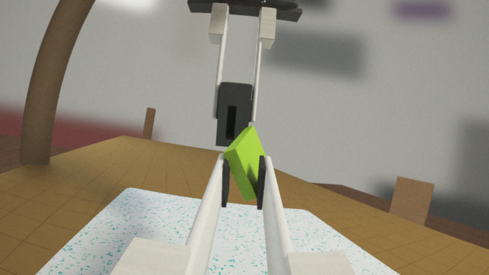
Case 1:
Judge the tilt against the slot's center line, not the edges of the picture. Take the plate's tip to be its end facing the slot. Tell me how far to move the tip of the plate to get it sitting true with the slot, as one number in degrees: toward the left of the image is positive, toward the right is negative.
10°
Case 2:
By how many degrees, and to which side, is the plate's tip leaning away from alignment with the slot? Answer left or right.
10 degrees, right
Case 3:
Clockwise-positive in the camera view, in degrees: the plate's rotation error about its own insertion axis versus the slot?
-28°
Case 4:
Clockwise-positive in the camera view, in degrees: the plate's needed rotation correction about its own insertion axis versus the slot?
28°
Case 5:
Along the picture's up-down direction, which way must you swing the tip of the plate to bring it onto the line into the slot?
Upward
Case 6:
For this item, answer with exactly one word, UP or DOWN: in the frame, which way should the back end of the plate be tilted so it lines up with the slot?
DOWN
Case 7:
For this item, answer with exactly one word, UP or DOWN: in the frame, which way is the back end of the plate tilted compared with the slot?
UP
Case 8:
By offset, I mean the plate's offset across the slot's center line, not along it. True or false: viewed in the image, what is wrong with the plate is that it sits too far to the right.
True
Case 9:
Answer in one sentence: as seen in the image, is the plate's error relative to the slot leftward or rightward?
Its error is rightward.
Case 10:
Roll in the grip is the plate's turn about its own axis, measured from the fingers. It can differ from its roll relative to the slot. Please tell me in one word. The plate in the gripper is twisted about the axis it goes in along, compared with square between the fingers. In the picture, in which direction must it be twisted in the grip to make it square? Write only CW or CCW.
CW
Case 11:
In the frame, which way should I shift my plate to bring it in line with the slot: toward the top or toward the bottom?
top
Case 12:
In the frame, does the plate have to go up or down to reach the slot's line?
It has to go up in the frame.
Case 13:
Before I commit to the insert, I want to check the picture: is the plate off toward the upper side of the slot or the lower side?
It's off toward the lower side in the picture.
